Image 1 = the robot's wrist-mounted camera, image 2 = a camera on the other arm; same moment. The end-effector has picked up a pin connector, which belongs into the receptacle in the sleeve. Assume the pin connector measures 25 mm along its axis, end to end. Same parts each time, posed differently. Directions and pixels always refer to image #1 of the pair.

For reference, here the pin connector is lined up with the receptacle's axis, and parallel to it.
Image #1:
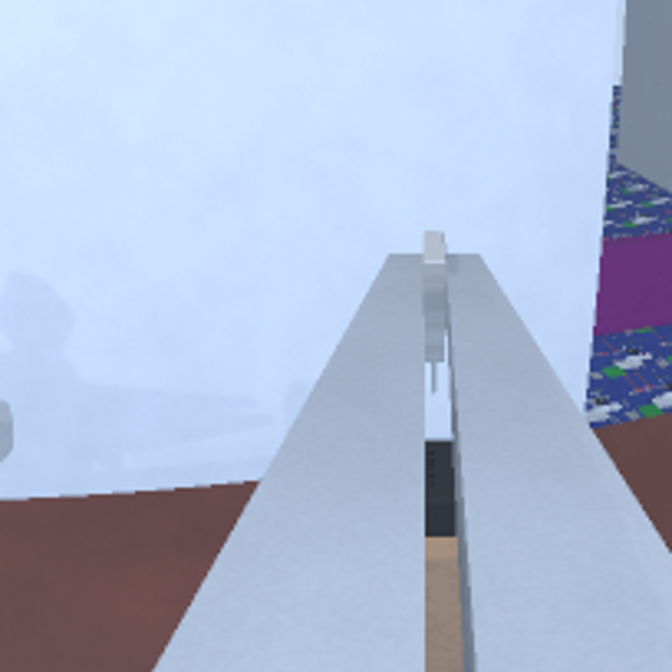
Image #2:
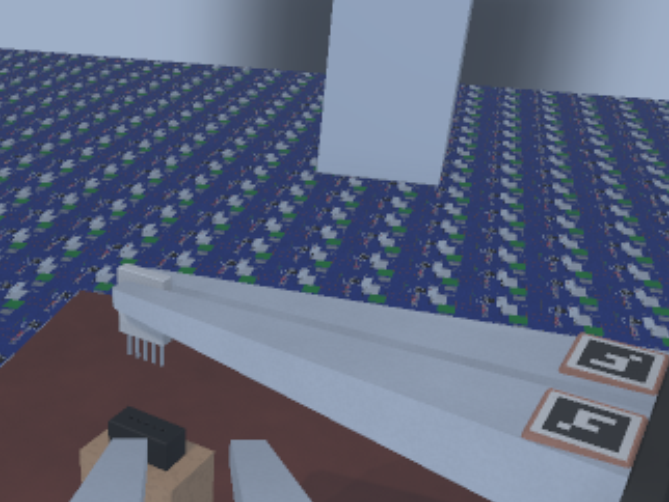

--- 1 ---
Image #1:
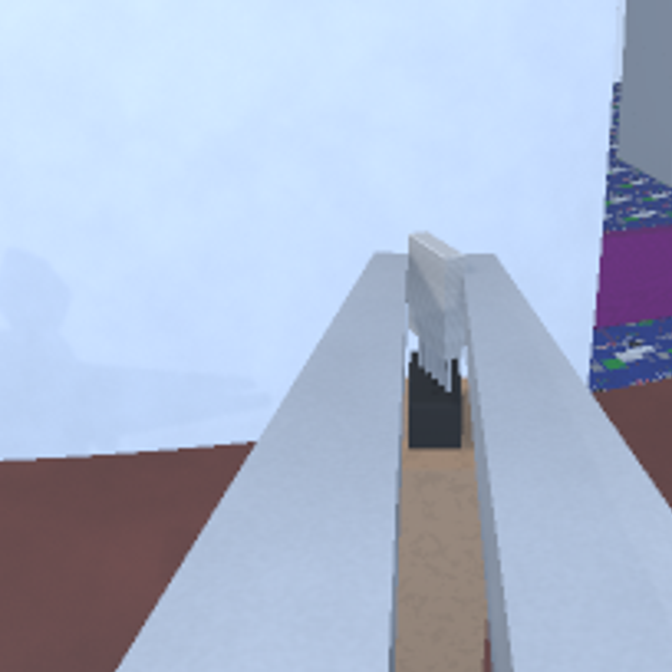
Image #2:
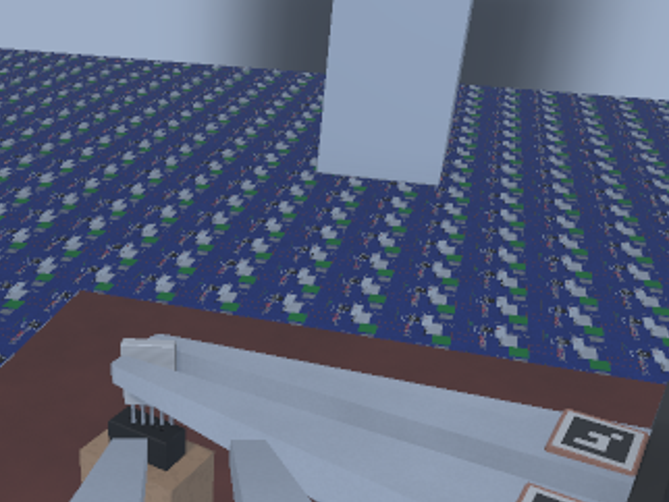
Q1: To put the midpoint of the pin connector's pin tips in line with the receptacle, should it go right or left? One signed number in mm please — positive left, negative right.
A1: 0
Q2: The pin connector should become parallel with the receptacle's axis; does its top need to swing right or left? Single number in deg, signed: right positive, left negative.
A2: 0
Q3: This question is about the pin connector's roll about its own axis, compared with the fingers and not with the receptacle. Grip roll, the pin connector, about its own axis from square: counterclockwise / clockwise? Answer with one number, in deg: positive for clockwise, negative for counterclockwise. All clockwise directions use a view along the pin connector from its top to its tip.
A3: -26
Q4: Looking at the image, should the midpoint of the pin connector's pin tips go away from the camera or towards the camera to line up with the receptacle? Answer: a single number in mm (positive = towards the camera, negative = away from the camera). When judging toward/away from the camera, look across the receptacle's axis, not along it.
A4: -2
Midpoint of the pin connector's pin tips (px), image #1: x=434, y=378
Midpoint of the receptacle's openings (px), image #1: x=434, y=376
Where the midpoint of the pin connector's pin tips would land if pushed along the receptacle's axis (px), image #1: x=434, y=382
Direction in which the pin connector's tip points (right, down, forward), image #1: [-0.01, 0.97, 0.25]
